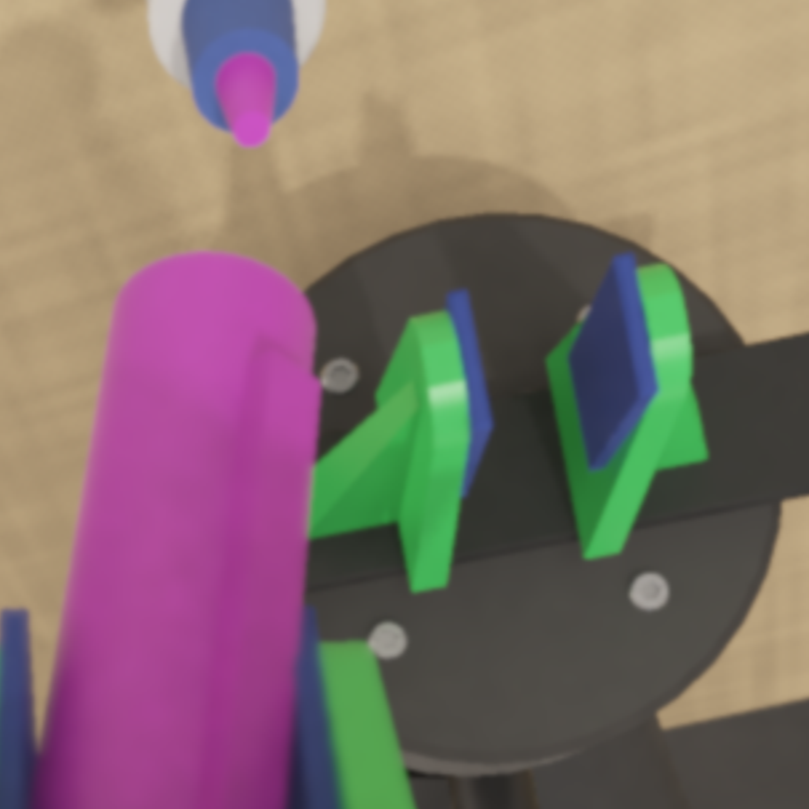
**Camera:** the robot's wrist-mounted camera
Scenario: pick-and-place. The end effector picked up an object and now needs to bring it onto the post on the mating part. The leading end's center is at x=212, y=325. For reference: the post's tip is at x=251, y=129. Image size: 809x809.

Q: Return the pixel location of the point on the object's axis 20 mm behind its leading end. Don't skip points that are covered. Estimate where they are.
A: x=184, y=543
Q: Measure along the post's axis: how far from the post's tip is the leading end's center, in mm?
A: 28.8 mm
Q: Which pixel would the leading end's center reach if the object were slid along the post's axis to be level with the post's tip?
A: x=194, y=121
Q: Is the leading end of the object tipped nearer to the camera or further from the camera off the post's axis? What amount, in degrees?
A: 10° nearer
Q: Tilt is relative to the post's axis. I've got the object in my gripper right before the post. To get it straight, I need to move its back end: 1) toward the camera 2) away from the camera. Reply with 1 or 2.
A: 1
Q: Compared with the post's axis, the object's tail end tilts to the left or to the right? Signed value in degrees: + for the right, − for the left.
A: -10
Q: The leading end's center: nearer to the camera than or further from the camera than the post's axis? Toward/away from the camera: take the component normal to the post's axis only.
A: Nearer
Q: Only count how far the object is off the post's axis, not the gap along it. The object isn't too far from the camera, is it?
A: No, it isn't.
